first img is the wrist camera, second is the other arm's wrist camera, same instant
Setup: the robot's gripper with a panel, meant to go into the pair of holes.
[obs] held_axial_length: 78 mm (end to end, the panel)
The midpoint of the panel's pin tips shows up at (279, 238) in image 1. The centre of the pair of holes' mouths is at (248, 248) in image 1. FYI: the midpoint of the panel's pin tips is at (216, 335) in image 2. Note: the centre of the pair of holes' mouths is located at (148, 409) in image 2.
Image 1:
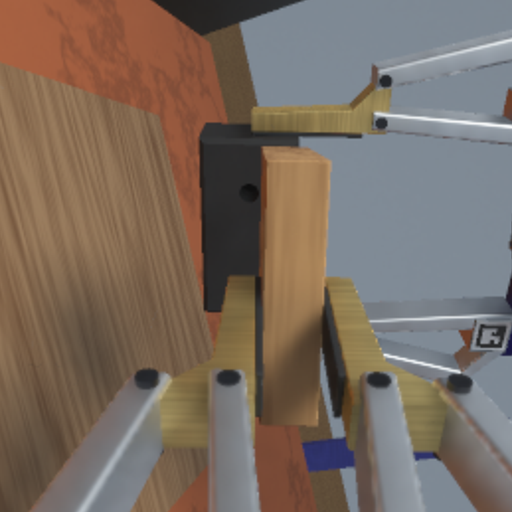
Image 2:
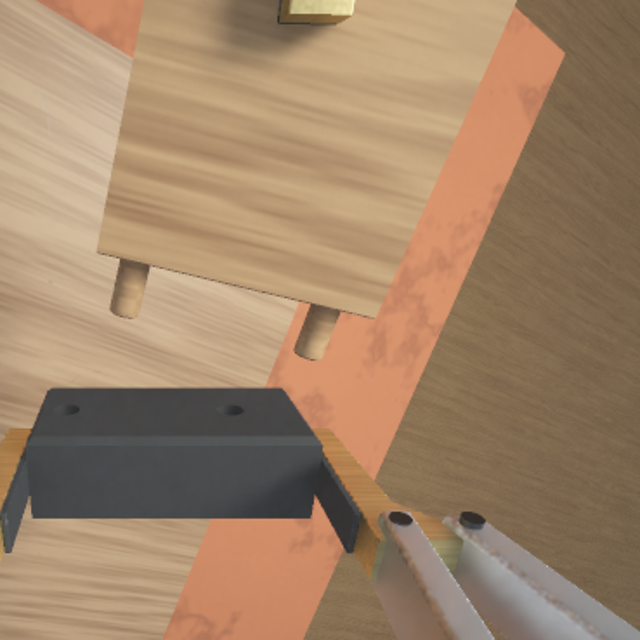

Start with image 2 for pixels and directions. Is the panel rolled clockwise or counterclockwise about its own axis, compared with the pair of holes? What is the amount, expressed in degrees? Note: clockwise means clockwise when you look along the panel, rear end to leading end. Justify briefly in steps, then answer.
Across its leading end, its midline runs from (109, 311) to (319, 358)
Matched to the pair of holes, that would run from (109, 311) to (319, 358)
So it's rolled about 0°
=> 0 degrees

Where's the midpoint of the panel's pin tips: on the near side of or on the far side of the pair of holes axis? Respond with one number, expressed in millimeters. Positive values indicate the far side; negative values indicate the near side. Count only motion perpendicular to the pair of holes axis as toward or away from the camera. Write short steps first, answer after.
Image 2: leading end at (216, 335), pair of holes at (148, 409)
Image 1: leading end at (279, 238), pair of holes at (248, 248)
Let g be the gap along the axis, d the offset away from image 2's camera, and s the offset to the right in image 2
s ≈ 17.4 mm
In image 2 it looks 18.6 mm out along the axis: 0.92 g + 0.4 d - 0.02 s = 18.6
In image 1 it looks 10.7 mm across the axis (right is positive): -1.0 d - 0.01 s = 10.7
Solving: g = 25.3 mm, d = -10.9 mm
=> -10.9

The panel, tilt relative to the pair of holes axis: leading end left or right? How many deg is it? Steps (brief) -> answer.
Leading end at (216, 335)
50 mm back along its center line: (287, 109)
If it were straight, that would be at (231, 103)
The difference has a component of 55.5 px right
At about 4.87 px/mm, that's 55.5 / 4.87 = 11.4 mm
Its rear end leans asin(11.4 / 50) = 13° that way, so its leading end points left
=> Left, 13 degrees

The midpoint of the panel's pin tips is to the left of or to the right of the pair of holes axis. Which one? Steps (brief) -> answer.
Leading end at (216, 335), pair of holes at (148, 409)
Gap along the axis ≈ 25.6 mm
Pushed straight in, it lands at (210, 428)
Its miss has a component of 62.6 px right
Scale that way ≈ 3.6 px/mm
Offset = 62.6 / 3.6 = 17.4 mm
=> Right
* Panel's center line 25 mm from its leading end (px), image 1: (282, 253)
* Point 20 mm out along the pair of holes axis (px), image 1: (245, 270)
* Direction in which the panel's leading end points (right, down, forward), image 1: [0.00, -0.27, 0.96]
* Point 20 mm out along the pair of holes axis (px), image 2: (149, 342)
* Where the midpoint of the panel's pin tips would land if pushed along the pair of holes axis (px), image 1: (280, 211)

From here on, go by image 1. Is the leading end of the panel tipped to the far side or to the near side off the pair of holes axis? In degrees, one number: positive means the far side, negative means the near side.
13

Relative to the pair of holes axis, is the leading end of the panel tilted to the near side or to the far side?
Far side
